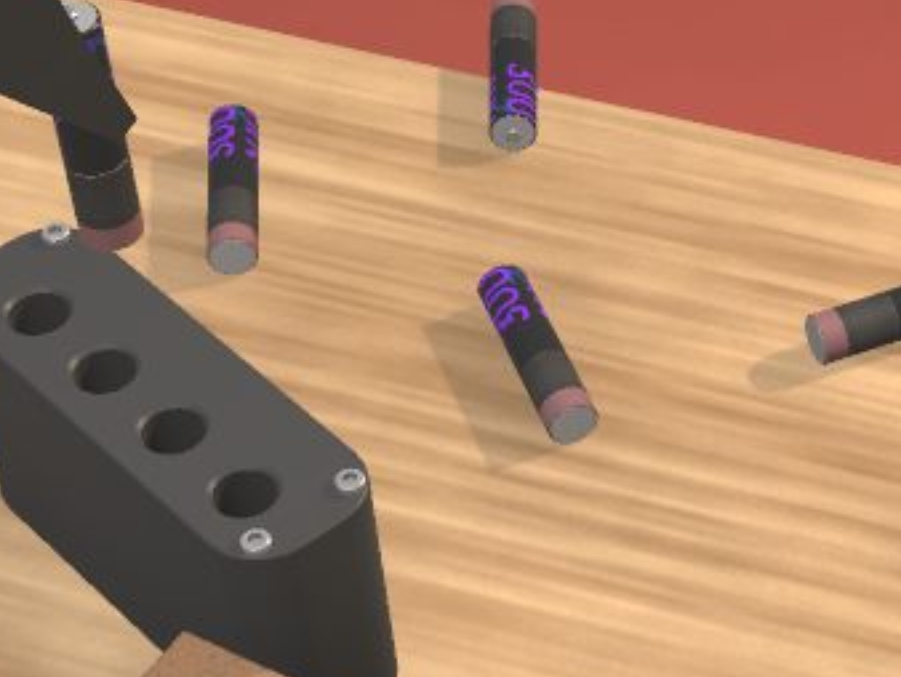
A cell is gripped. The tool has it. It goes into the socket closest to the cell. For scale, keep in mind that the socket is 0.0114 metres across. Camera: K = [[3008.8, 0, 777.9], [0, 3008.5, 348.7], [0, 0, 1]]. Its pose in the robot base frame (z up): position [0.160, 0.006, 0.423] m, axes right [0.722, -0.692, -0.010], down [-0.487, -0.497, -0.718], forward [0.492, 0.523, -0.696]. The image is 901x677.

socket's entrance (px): (172, 428)
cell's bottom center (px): (112, 231)
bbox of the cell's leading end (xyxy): [81, 211, 143, 252]
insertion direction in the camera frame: [0.01, 0.72, 0.70]
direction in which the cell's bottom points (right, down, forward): [0.01, 0.72, 0.70]
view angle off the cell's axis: 50°
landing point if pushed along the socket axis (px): (154, 423)
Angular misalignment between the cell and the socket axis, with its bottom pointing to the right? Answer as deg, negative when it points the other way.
0
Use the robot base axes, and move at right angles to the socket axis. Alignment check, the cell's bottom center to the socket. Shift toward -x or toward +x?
+x
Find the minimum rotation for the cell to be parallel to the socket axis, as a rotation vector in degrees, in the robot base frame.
[0, 0, 0]
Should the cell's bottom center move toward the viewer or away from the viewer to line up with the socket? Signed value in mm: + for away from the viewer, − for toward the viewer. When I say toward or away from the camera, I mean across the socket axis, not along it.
-2
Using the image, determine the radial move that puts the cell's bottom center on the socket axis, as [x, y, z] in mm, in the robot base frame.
[1.6, -3.1, 0.0]
